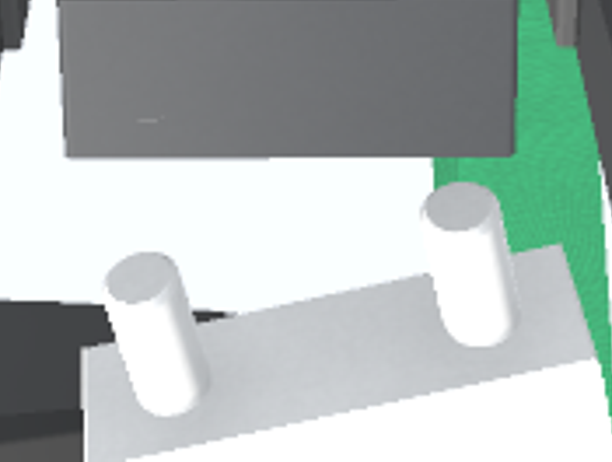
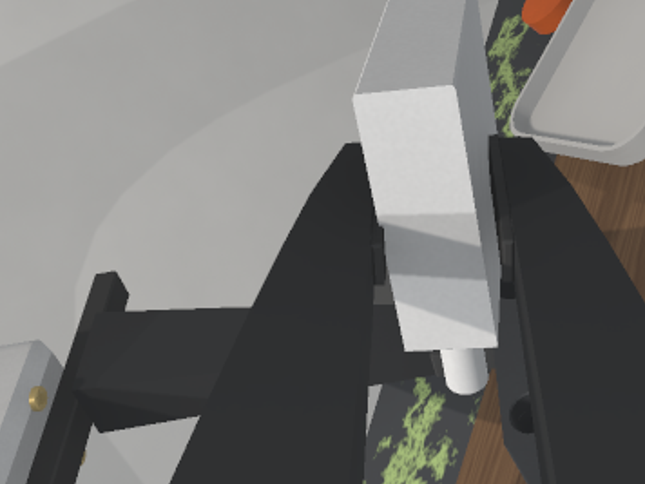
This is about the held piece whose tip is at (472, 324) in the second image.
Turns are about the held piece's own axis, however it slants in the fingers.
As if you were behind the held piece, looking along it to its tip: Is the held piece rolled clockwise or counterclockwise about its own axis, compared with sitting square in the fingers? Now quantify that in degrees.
Clockwise, 6°
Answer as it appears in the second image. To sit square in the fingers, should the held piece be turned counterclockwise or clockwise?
Counterclockwise
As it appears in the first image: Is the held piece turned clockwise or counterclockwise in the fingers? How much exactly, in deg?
Counterclockwise, 6°
